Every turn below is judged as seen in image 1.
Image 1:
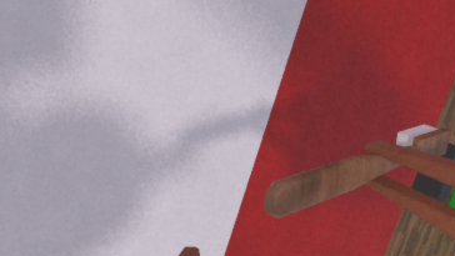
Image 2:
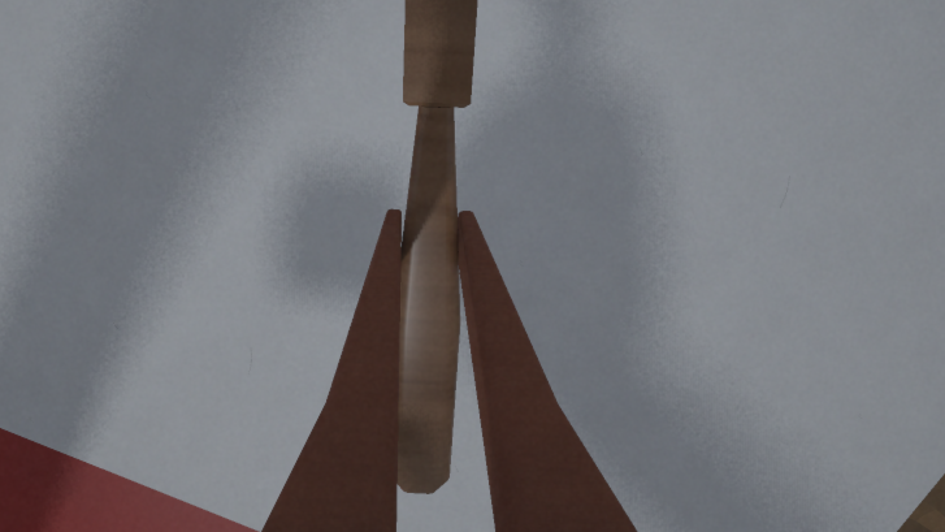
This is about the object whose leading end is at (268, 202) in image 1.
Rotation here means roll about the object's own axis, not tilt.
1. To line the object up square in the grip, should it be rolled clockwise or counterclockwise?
clockwise
